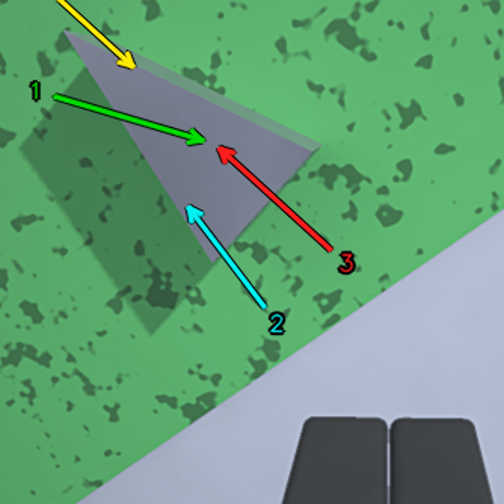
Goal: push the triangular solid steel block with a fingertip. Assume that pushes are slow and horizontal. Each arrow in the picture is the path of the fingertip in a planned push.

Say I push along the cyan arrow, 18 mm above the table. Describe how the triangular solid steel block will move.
It slides, and turns clockwise by about 30° (seen from above).
